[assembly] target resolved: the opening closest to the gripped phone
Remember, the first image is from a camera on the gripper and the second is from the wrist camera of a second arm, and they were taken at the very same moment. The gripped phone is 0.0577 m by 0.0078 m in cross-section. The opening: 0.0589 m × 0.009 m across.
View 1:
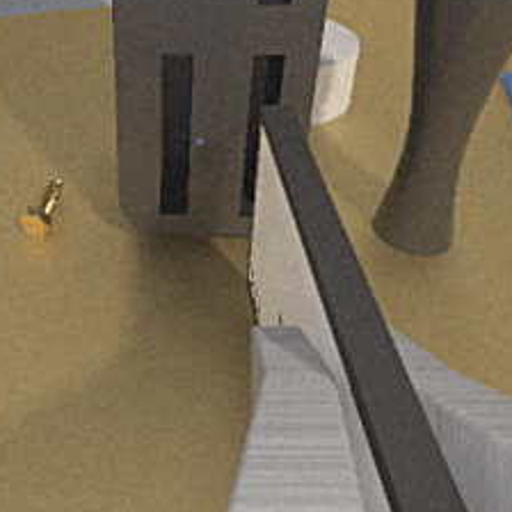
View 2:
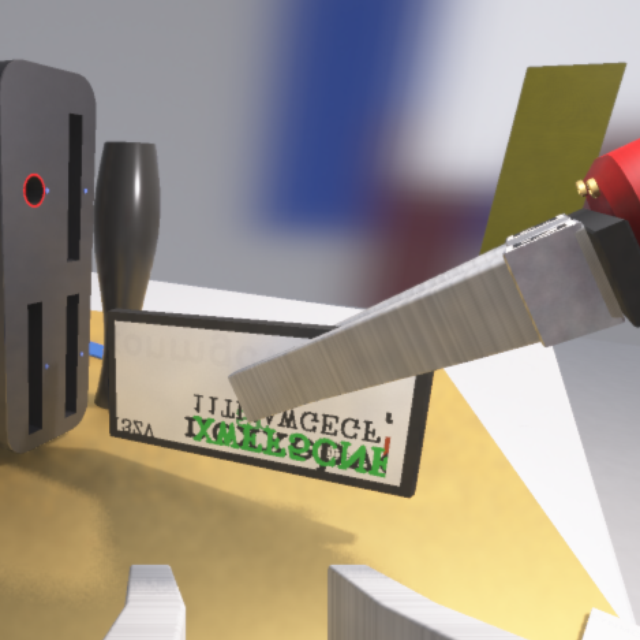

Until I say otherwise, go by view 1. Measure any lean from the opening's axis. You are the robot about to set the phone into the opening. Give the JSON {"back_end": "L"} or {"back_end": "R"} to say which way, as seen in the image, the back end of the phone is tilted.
{"back_end": "R"}
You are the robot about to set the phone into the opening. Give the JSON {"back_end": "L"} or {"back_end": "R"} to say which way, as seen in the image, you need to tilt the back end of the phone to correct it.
{"back_end": "L"}
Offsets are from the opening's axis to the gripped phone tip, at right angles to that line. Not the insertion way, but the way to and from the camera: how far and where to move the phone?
2.7 mm closer to the camera
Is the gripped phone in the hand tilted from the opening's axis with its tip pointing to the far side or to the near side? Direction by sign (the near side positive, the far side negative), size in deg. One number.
-3
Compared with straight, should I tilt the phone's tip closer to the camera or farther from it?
Closer to the camera.
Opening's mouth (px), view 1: [260, 142]
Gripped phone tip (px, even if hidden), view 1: [266, 196]
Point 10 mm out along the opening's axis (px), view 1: [263, 161]
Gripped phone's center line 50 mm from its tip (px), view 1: [304, 326]
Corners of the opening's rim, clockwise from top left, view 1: [253, 54], [285, 55], [266, 217], [239, 216]
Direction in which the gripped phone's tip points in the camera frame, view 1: [-0.02, -0.48, 0.88]
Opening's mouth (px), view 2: [71, 357]
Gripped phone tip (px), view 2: [110, 373]
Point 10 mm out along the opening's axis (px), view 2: [88, 361]
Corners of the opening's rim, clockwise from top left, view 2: [66, 296], [79, 293], [76, 412], [64, 418]
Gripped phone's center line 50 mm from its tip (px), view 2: [215, 388]
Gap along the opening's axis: 22.6 mm
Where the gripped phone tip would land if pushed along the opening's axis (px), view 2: [71, 363]
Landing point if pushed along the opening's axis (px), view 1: [259, 149]
